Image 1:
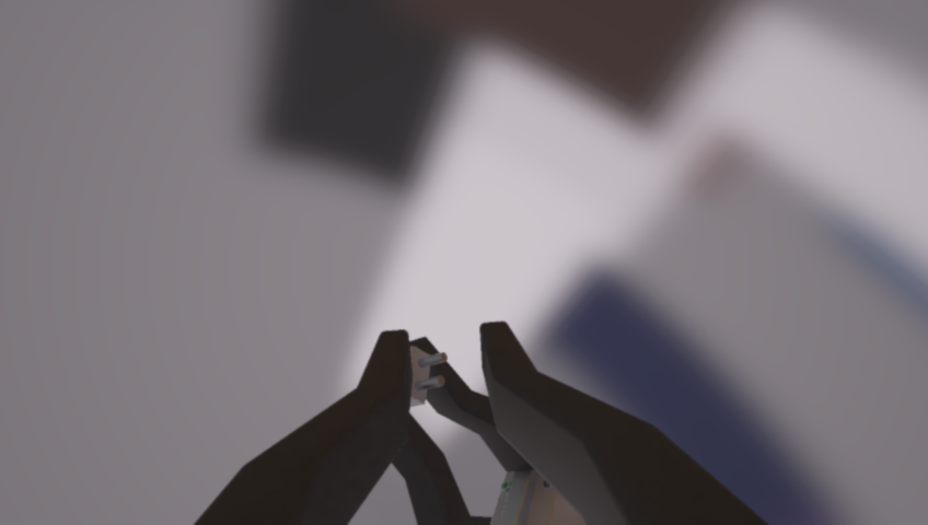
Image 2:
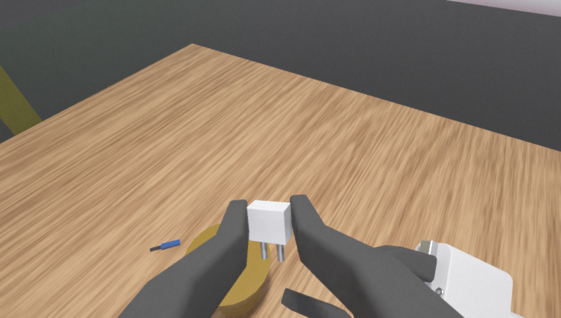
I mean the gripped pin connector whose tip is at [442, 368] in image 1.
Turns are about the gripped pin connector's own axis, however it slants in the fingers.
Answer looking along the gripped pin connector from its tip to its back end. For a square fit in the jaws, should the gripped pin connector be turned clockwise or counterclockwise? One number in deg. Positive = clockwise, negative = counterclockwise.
24
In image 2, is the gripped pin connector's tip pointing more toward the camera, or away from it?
away
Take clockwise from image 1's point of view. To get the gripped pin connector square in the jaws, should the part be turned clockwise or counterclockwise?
clockwise
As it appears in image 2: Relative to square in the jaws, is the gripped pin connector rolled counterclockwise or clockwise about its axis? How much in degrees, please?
clockwise, 24 deg
